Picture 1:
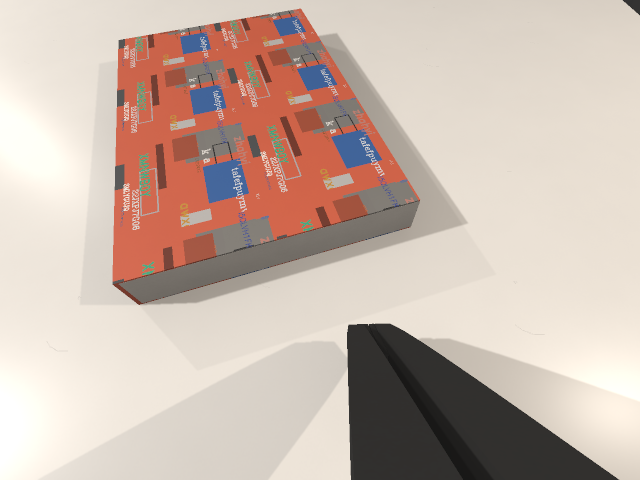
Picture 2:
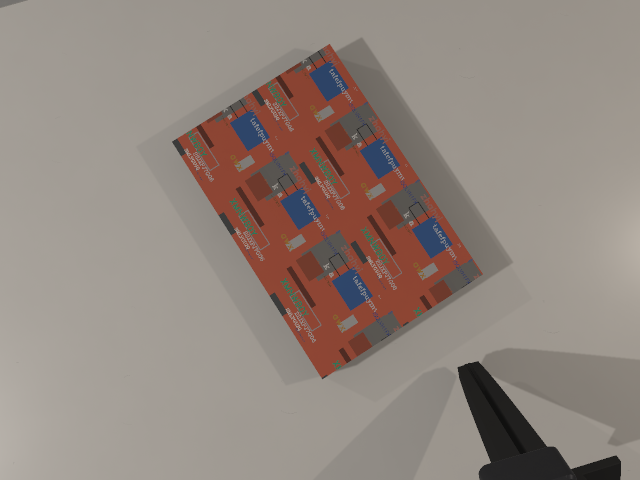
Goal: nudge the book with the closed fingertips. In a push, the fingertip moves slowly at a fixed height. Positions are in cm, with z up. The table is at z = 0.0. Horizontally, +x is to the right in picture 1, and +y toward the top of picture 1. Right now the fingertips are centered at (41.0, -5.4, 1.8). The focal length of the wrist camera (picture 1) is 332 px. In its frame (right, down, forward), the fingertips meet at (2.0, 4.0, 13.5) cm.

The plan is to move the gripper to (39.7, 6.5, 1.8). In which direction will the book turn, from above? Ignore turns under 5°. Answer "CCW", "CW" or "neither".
CCW

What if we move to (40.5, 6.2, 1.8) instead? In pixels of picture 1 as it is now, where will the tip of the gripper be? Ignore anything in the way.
(345, 142)

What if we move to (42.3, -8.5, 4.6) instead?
(434, 417)

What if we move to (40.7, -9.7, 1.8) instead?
(368, 462)

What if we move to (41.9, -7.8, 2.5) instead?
(402, 398)
